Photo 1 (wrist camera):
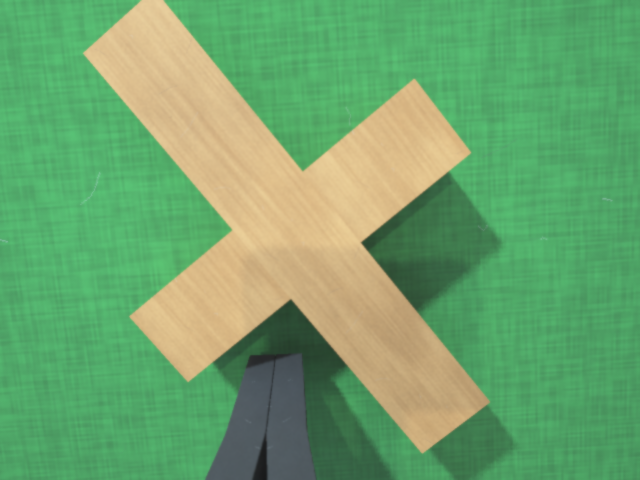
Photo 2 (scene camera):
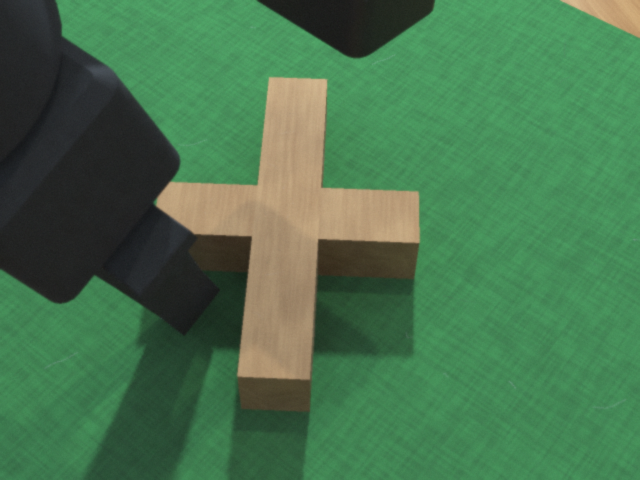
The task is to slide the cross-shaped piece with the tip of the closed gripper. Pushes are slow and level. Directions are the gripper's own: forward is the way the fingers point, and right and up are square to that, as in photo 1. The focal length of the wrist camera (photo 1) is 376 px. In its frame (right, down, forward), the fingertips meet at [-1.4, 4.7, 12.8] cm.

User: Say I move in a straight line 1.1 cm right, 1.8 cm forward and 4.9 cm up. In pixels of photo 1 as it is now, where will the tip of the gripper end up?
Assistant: [306, 225]

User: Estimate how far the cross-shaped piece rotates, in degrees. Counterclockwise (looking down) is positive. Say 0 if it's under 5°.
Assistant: 0
